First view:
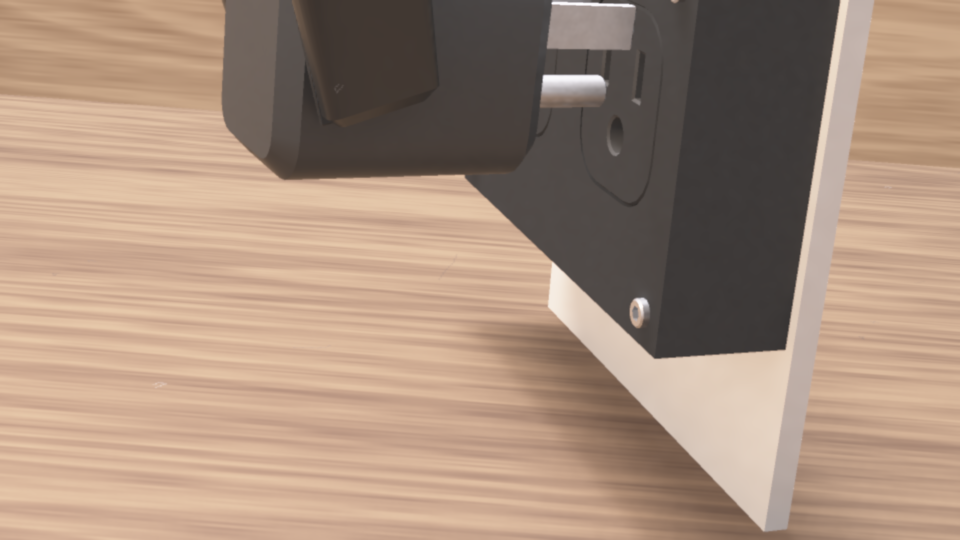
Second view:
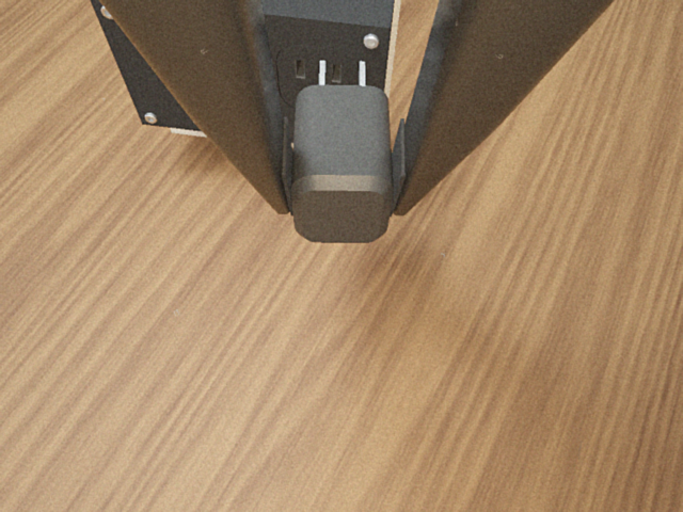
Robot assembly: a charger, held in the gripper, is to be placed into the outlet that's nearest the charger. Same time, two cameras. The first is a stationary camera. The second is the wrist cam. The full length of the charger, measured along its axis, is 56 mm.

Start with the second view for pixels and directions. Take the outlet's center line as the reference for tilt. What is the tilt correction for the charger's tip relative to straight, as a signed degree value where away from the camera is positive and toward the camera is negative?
-3°
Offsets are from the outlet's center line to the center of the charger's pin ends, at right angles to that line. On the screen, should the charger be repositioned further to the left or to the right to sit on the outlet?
It should be repositioned further to the left.
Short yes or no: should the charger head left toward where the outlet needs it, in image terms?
Yes
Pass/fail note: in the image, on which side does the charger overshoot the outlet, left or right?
Right
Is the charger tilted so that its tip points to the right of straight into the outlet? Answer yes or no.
no
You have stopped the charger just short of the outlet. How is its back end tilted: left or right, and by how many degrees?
Right, 8°
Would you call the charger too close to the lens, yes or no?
Yes
